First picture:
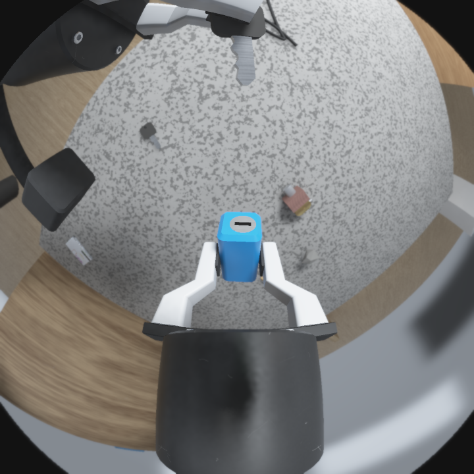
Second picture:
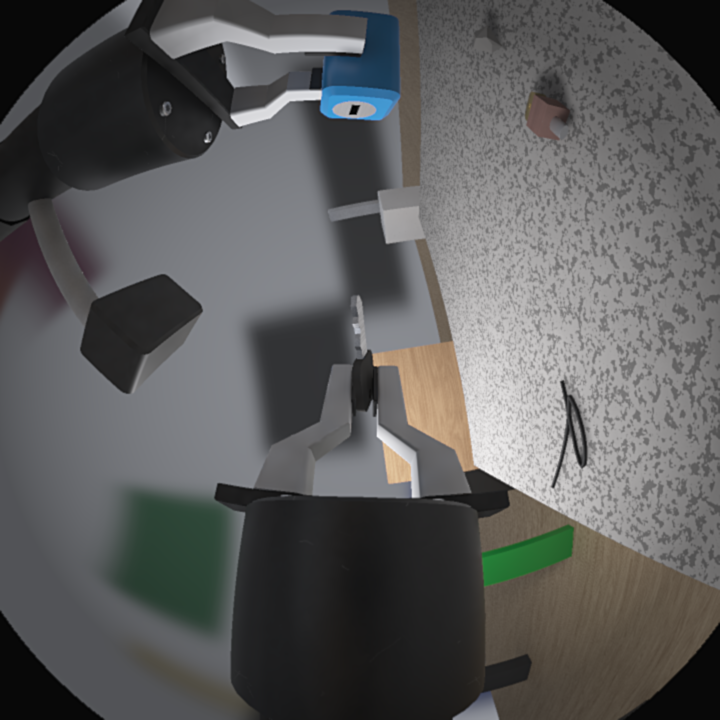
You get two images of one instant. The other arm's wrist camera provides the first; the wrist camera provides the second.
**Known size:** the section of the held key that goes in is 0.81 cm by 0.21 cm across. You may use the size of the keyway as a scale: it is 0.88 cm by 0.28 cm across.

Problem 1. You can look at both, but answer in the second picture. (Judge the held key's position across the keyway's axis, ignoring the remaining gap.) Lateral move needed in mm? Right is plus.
-1.3 mm
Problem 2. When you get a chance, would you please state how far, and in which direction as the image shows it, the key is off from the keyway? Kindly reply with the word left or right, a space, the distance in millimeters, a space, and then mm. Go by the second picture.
right 1.3 mm
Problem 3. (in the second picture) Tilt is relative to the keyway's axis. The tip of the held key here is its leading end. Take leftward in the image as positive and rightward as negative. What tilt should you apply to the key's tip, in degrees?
-6.9°
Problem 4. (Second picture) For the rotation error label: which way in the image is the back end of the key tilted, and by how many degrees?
Right, 6.9°
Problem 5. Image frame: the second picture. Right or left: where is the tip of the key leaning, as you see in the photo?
left
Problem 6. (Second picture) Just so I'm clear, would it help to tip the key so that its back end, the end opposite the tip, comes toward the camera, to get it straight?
No
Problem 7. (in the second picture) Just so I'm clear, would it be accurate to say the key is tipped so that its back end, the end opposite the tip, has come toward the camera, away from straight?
Yes
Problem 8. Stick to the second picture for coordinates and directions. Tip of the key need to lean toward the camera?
Yes
